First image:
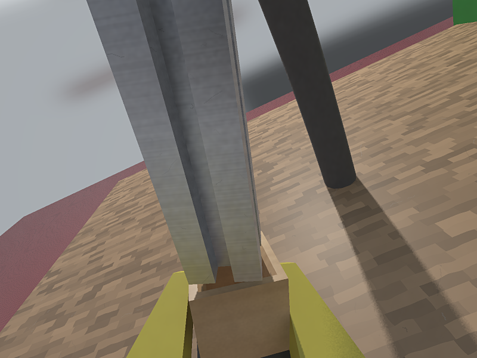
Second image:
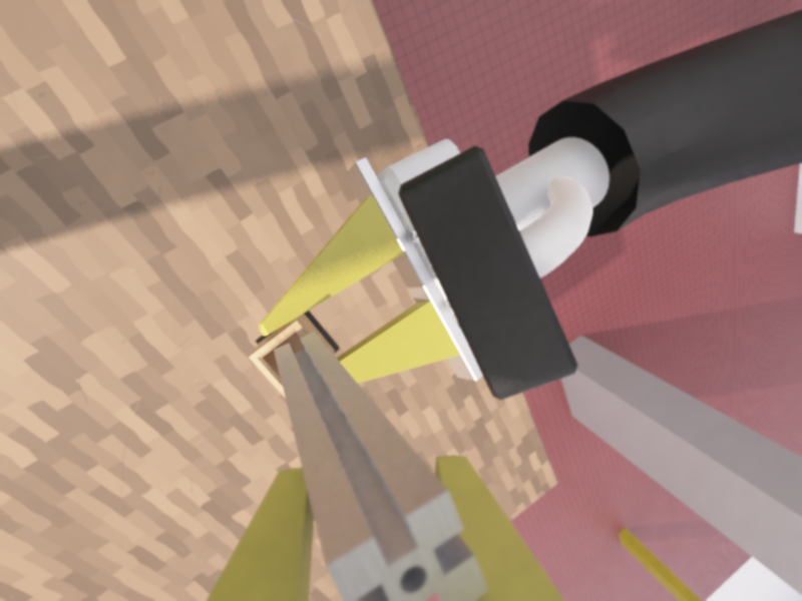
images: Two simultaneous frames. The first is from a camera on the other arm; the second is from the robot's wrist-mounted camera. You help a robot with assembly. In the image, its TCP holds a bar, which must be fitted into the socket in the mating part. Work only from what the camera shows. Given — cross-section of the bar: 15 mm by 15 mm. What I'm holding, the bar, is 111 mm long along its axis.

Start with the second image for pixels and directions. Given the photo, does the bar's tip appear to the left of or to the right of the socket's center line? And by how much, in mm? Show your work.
Leading end at (302, 359), socket at (292, 361)
Gap along the axis ≈ 4.7 mm
Pushed straight in, it lands at (303, 355)
Its miss has a component of 9.4 px to the right
Scale that way ≈ 2.8 px/mm
Offset = 9.4 / 2.8 = 3.4 mm
So: right, 3.4 mm

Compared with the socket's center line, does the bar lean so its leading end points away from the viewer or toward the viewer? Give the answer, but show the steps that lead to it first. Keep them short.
Leading end at (302, 359)
50 mm back along its center line: (325, 404)
If it were straight, that would be at (286, 417)
The difference has a component of 20.5 px toward the viewer
At about 3.98 px/mm, that's 20.5 / 3.98 = 5.2 mm
Its rear end leans asin(5.2 / 50) = 6° that way, so its leading end points away from the viewer
So: away

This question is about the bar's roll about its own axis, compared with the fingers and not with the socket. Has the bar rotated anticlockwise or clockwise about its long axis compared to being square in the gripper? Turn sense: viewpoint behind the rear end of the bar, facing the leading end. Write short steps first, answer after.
Across its leading end, its midline runs from (282, 368) to (322, 350)
Square in the fingers, that would run from (280, 361) to (324, 356)
So it's rolled about 20° anticlockwise
So: anticlockwise

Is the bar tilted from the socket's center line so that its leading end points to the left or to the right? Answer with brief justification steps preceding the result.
Leading end at (302, 359)
50 mm back along its center line: (325, 404)
If it were straight, that would be at (286, 417)
The difference has a component of 33.9 px to the right
At about 4.16 px/mm, that's 33.9 / 4.16 = 8.1 mm
Its rear end leans asin(8.1 / 50) = 9° that way, so its leading end points to the left
So: left

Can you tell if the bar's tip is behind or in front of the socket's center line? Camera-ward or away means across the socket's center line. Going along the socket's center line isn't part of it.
in front

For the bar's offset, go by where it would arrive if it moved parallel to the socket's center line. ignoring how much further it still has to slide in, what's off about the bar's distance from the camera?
it's too close

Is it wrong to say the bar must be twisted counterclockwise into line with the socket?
No

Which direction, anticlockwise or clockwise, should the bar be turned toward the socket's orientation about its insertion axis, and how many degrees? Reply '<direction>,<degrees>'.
anticlockwise,15
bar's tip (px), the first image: (228, 254)
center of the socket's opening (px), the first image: (231, 259)
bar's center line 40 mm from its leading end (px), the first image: (185, 61)
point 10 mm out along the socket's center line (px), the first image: (227, 223)
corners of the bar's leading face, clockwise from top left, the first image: (202, 234), (260, 229), (262, 280), (188, 284)
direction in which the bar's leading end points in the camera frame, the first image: [0.13, 0.86, 0.49]
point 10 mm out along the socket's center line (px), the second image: (289, 369)
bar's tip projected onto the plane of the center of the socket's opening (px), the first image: (230, 271)

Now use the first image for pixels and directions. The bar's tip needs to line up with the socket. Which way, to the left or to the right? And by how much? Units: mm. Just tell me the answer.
right, 0.7 mm
